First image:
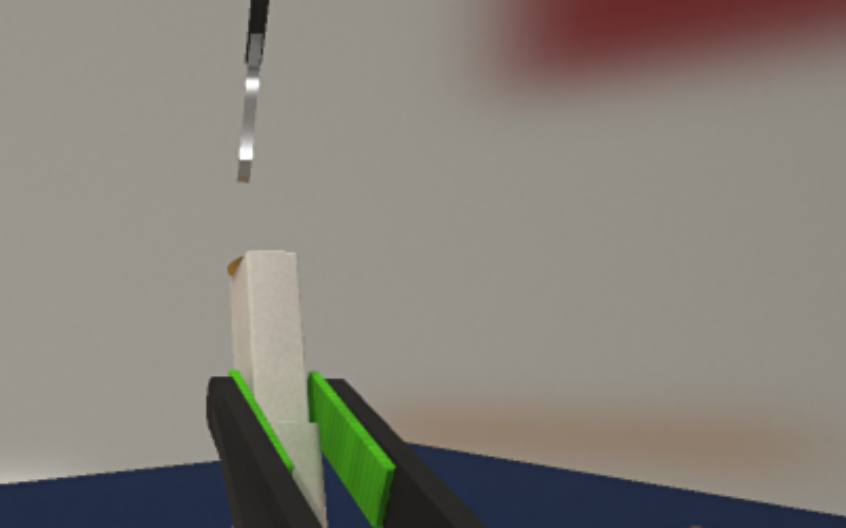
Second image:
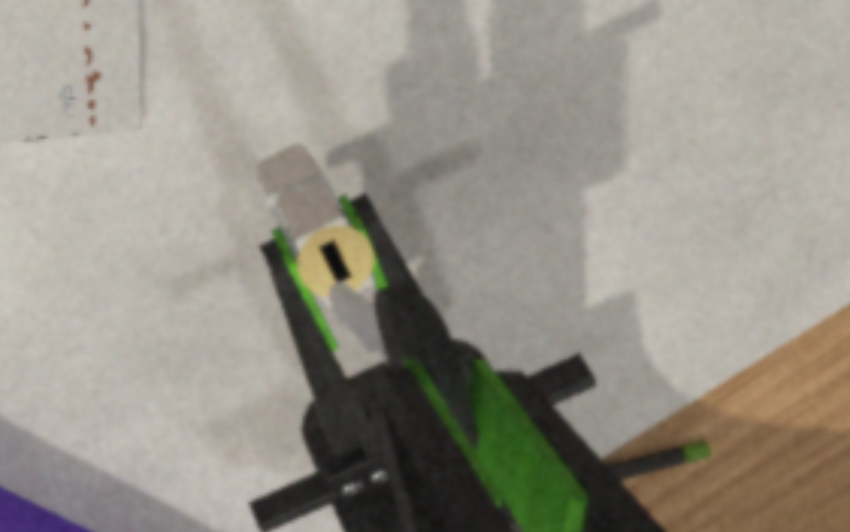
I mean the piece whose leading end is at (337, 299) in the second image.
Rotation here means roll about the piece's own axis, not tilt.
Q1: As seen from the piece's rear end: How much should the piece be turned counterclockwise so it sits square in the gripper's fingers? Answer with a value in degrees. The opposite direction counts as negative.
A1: -20.2
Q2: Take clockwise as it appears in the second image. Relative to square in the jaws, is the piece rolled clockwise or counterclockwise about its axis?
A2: counterclockwise
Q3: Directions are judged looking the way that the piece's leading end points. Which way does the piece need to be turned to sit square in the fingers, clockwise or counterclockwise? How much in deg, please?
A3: clockwise, 20.2 degrees
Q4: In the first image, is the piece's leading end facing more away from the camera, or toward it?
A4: toward
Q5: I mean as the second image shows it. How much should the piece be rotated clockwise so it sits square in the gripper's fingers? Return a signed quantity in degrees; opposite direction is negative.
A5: +20.2
